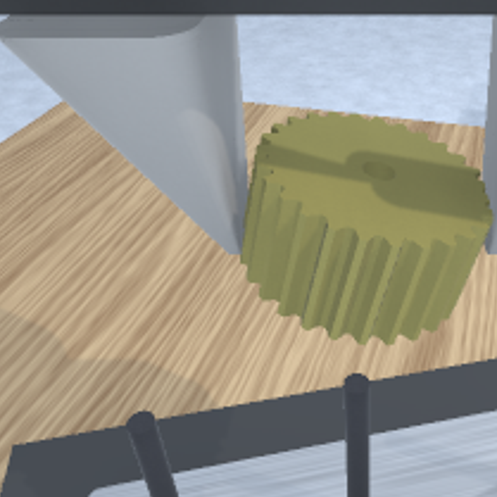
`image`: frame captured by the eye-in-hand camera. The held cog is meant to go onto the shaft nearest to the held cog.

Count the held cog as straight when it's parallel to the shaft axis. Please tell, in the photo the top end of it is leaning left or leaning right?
right
